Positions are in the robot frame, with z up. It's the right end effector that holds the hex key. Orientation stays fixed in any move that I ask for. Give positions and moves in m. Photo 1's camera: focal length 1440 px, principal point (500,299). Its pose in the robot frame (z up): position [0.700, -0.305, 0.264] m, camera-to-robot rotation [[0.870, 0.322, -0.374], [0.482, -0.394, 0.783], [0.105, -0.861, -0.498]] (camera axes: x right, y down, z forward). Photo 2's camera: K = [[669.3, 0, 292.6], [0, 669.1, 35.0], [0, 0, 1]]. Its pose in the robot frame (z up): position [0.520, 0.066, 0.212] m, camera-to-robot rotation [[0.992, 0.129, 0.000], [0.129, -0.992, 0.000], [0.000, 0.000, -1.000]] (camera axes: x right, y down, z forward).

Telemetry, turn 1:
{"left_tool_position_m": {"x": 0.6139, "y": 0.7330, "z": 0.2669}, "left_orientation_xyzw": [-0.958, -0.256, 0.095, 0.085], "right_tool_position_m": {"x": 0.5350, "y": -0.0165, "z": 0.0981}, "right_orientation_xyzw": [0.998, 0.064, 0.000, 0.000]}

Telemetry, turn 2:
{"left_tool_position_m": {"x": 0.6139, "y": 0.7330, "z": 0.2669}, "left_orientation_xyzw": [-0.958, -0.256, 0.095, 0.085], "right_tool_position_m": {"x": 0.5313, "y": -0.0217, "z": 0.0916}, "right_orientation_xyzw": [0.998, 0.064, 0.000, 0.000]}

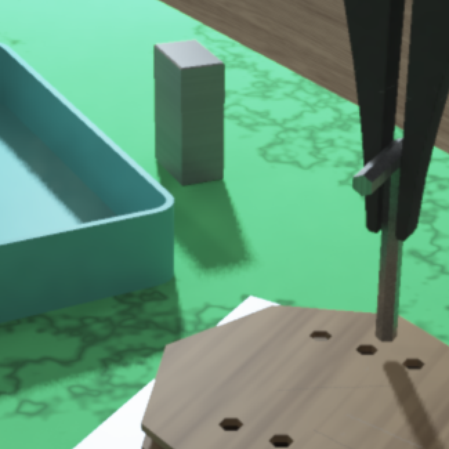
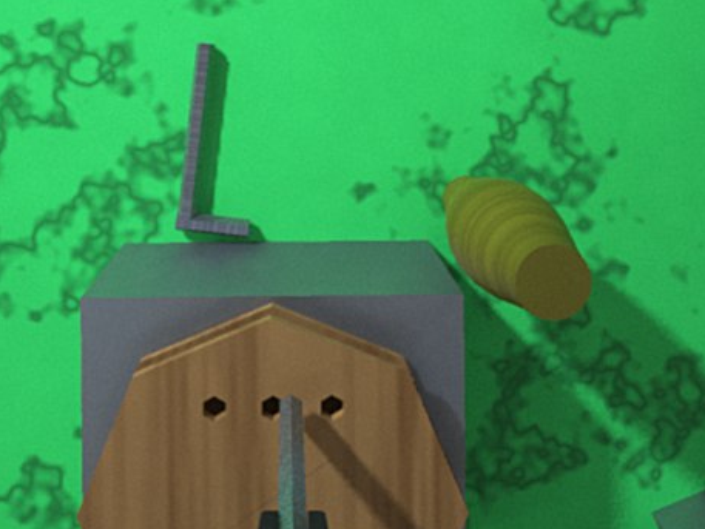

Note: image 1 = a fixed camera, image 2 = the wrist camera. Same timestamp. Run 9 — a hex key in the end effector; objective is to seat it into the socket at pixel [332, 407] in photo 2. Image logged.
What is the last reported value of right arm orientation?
[0.998, 0.064, 0.000, 0.000]

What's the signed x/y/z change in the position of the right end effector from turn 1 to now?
{"x": -0.0037, "y": -0.0052, "z": -0.0065}
